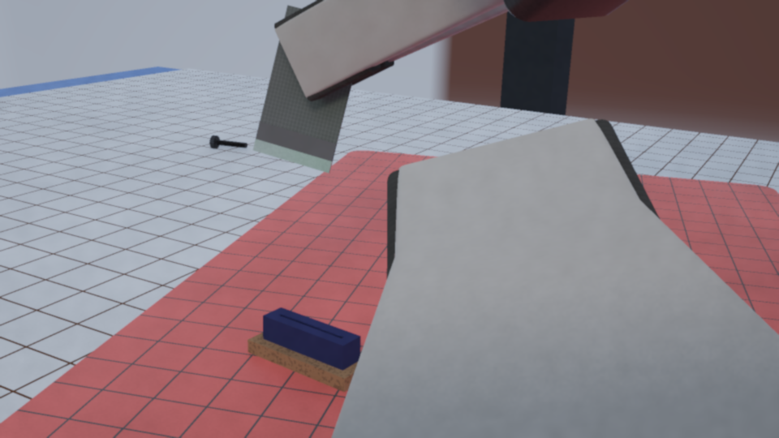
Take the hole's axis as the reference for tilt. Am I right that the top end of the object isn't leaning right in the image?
No
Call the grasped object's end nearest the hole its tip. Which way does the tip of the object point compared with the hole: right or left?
Left
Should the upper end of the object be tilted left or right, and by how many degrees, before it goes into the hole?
Left, 14 degrees
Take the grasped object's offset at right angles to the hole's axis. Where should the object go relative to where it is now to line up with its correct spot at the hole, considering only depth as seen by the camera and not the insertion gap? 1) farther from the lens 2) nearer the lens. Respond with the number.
2
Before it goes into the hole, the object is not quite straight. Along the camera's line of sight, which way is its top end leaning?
Away from the camera
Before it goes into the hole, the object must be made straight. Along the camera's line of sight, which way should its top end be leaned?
Toward the camera
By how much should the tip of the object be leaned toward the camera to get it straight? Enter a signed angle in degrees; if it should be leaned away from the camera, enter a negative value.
-8°
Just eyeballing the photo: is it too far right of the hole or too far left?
It's too far left.
